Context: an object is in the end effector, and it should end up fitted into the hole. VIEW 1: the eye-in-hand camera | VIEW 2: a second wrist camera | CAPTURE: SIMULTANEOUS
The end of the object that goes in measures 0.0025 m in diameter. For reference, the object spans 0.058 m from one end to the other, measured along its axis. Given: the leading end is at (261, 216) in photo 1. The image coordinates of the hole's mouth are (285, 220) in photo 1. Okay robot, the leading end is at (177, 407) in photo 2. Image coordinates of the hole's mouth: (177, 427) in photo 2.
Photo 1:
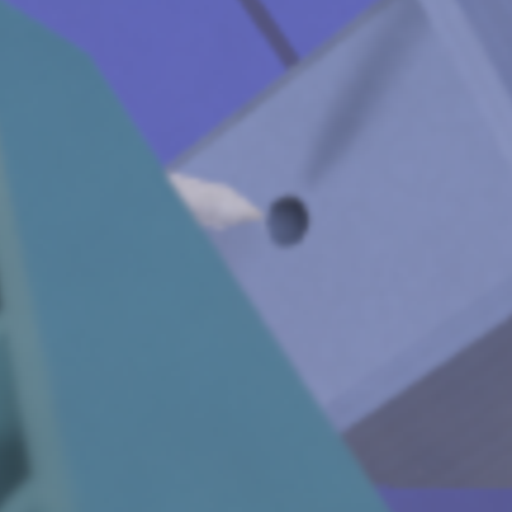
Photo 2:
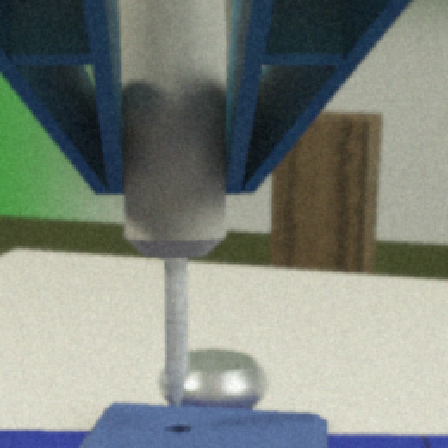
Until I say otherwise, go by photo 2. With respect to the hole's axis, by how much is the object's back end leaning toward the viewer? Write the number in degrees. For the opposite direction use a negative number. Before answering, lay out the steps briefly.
Leading end at (177, 407)
30 mm back along its center line: (174, 124)
If it were straight, that would be at (176, 126)
The difference has a component of 3.7 px away from the viewer
At about 1.11 px/mm, that's 3.7 / 1.11 = 3.3 mm
Its back end leans asin(3.3 / 30) = 6° that way, so its leading end points toward the viewer
Final answer: -6
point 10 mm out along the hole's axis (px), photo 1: (186, 208)
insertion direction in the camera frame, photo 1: [0.66, 0.11, 0.75]
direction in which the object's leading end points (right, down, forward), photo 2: [0.01, 0.97, 0.22]
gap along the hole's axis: 2.3 mm
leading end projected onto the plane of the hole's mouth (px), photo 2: (177, 426)
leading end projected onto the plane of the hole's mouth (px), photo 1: (283, 219)
